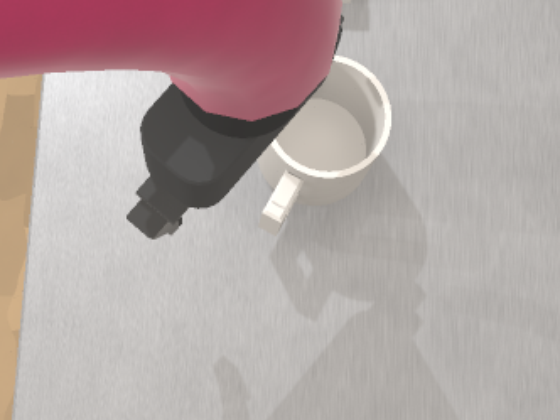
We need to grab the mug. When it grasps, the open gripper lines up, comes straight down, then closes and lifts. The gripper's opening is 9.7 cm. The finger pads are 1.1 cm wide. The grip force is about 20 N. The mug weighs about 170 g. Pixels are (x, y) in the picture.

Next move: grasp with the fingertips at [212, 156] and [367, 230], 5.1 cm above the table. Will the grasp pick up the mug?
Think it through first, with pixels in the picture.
Way in: clear.
The fingers overlap it by 1.5 cm from their tips.
Width at the pads: 1.1 cm
Once gripped, the pads press on it head-on.
Weight: about 170 g
Center of mass: [314, 144], 3.7 cm horizontally from the middle of where it's gripped
The pads can hold that.
Answer: Yes.
